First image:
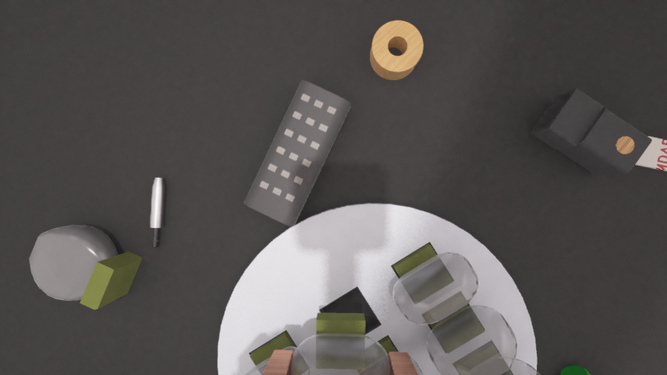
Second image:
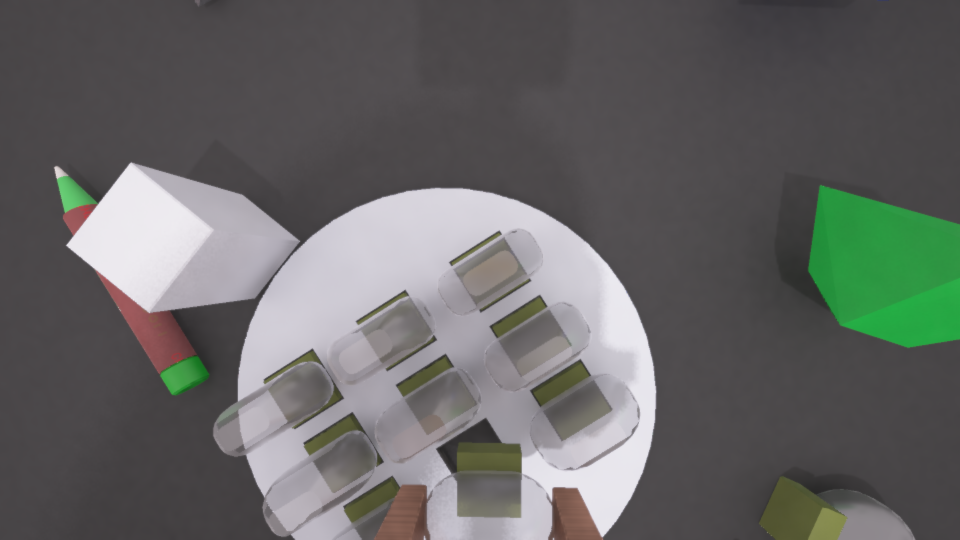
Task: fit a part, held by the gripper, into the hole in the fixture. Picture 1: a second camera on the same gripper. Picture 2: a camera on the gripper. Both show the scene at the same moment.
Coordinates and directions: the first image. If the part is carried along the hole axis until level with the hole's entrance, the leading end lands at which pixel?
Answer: (340,321)
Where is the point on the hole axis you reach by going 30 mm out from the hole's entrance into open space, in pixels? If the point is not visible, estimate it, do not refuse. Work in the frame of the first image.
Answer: (351,340)
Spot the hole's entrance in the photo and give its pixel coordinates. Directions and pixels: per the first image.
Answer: (350,317)
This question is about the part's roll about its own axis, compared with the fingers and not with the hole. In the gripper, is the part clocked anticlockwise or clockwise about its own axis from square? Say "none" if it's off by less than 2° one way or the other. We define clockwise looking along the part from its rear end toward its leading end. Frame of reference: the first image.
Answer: none
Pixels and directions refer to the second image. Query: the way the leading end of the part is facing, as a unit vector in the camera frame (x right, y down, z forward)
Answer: [0.03, -0.01, 1.00]
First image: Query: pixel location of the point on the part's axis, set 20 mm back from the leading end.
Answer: (340,353)
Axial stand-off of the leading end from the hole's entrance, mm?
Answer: 18.4 mm
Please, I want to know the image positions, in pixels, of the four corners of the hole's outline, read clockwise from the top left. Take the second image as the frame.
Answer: (438,449), (485,420), (515,467), (468,496)
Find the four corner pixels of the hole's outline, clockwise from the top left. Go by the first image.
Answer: (321,310), (356,288), (379,324), (343,346)
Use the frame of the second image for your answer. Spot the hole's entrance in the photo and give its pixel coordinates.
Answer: (476,458)
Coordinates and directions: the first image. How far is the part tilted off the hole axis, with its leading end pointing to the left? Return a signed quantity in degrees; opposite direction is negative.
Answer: 0
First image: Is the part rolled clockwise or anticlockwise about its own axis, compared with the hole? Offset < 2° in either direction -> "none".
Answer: Clockwise
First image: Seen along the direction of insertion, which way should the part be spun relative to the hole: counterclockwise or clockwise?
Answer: It should be spun counterclockwise.
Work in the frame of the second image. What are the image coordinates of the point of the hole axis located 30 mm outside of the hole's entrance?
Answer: (474,491)
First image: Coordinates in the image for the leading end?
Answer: (340,335)
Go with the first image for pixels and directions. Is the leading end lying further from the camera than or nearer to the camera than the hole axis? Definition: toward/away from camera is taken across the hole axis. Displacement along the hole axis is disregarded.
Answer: Further
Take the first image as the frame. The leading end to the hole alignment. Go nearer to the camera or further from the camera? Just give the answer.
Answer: Nearer
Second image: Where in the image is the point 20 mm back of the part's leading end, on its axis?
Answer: (489,497)
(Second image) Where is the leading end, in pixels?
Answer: (489,471)
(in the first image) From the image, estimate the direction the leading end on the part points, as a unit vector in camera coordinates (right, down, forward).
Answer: [0.03, -0.01, 1.00]
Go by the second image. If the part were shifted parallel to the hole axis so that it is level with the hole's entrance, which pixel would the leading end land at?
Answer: (489,453)
